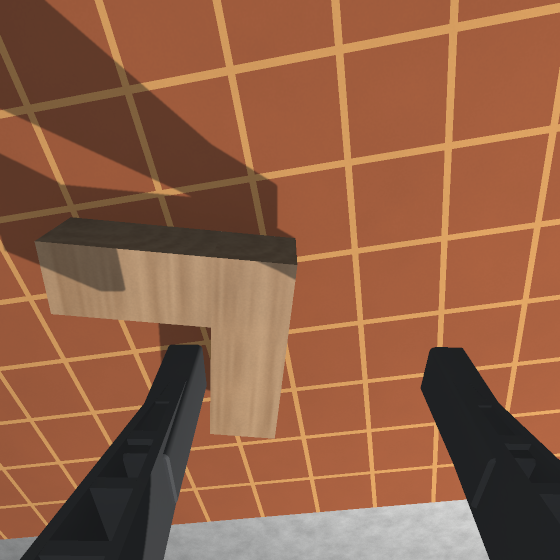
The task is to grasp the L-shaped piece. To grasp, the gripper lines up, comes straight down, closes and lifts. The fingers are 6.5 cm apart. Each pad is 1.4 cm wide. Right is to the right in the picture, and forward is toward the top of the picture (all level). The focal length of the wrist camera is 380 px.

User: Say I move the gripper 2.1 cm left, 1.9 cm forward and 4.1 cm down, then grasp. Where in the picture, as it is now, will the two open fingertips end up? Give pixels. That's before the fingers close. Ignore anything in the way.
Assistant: (165, 249) and (341, 251)

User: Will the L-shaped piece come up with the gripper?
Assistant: No.
